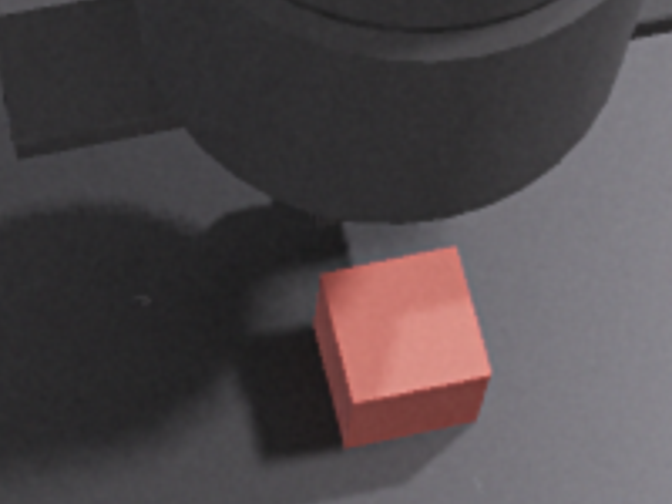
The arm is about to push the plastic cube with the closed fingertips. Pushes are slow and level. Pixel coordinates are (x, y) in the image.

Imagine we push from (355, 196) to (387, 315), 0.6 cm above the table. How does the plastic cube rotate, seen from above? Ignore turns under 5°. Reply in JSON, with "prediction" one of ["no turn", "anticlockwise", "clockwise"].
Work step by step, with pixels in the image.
In the image, it goes mostly down.
The center of mass is at (399, 348). Projected to the push's height, it's at (397, 359).
The push's line passes through the center of mass.
Pushing down, through the center of mass, slides it with almost no turn.
Answer: {"prediction": "no turn"}
